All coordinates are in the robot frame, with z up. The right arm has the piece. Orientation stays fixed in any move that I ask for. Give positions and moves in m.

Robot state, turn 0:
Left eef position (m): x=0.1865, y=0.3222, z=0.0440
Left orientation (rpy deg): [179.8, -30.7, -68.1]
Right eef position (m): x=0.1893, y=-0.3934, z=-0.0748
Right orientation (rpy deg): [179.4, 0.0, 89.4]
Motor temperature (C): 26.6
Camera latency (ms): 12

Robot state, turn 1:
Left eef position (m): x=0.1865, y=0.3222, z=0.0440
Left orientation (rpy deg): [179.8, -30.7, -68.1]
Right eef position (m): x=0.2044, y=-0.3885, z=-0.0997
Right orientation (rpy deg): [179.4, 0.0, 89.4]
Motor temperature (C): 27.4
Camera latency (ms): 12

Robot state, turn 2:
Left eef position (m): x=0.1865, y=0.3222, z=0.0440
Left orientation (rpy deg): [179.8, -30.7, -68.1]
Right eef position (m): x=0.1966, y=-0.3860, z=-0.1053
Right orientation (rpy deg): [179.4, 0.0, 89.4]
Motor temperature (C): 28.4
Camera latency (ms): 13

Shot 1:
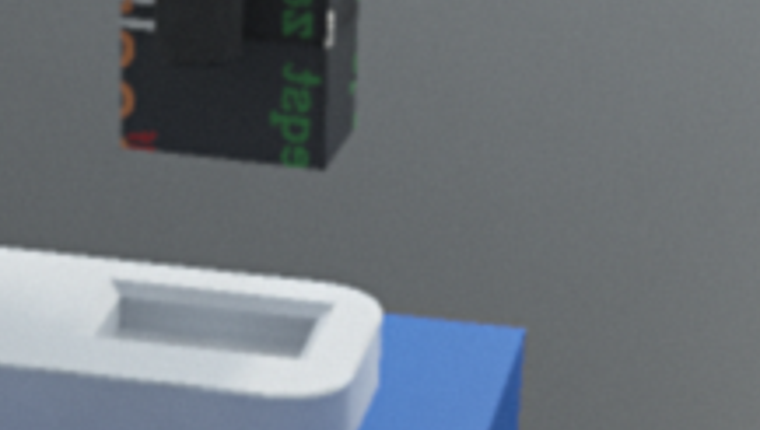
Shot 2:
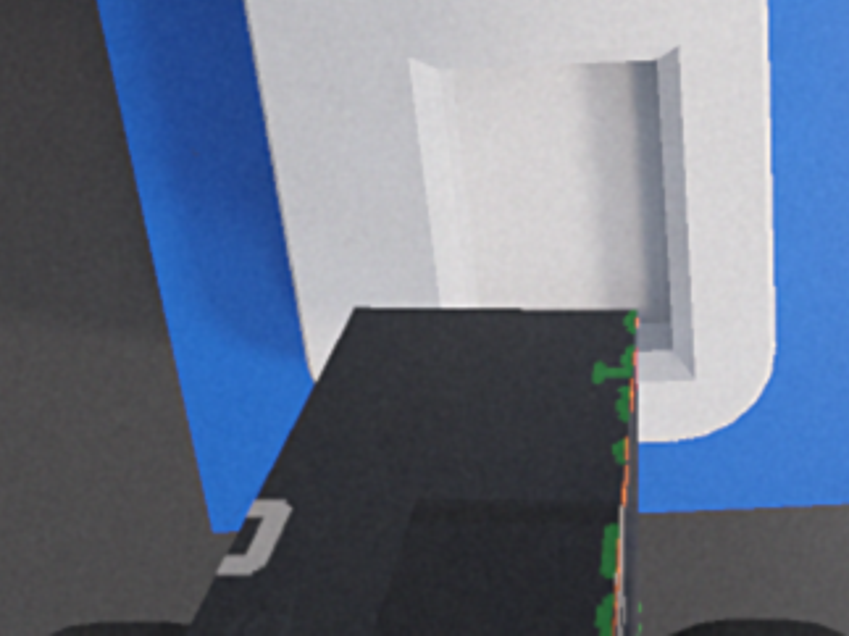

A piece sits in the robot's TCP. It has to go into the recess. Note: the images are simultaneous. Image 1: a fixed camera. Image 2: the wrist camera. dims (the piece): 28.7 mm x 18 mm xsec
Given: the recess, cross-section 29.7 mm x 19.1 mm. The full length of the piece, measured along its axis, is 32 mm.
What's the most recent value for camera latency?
13 ms
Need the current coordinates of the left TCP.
x=0.1865, y=0.3222, z=0.0440
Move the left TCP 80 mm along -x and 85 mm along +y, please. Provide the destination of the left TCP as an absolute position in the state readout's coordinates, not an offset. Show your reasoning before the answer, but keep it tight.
Now at x=0.1865, y=0.3222, z=0.0440
Move by x=-0.0800, y=0.0850, z=0.0000
x: 0.1865 - 0.0800 = 0.1065
y: 0.3222 + 0.0850 = 0.4072
z: 0.0440 + 0.0000 = 0.0440
Answer: x=0.1065, y=0.4072, z=0.0440
